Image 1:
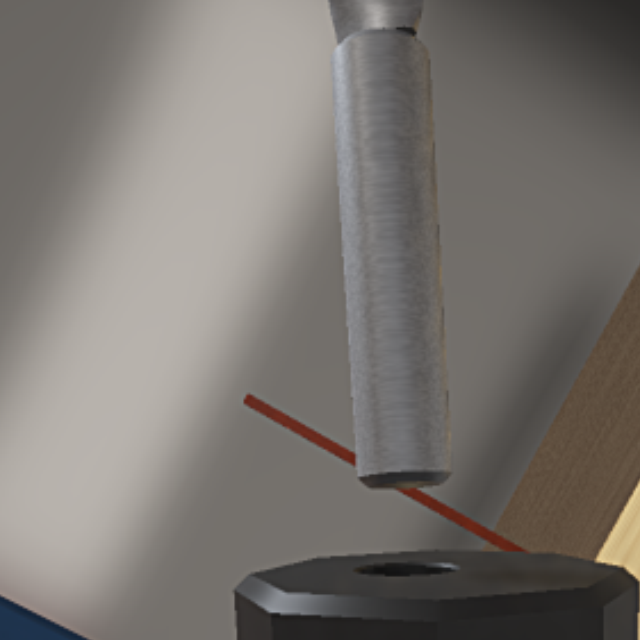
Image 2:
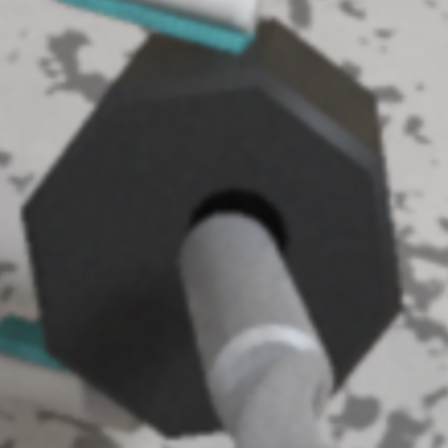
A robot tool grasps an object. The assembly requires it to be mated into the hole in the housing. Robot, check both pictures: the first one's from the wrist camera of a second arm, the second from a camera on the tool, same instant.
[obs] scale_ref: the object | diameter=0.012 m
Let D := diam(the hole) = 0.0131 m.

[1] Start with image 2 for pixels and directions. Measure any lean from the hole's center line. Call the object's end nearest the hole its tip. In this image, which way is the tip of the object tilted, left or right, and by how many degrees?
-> Left, 8 degrees

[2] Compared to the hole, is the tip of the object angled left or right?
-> Left.
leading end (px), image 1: [405, 485]
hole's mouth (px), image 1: [406, 568]
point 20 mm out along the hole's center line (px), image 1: [402, 409]
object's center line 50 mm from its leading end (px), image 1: [380, 70]
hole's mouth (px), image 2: [235, 239]
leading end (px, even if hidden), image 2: [227, 260]
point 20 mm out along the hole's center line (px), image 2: [227, 279]
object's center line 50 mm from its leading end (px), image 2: [270, 380]
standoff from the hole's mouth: 10.7 mm
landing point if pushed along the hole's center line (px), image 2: [232, 240]
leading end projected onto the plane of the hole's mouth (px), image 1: [407, 569]

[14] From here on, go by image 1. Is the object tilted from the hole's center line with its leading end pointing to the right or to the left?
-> right

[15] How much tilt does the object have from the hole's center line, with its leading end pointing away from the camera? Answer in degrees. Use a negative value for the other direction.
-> -8

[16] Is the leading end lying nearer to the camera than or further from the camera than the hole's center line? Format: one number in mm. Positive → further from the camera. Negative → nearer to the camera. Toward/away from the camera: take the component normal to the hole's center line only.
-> -0.4
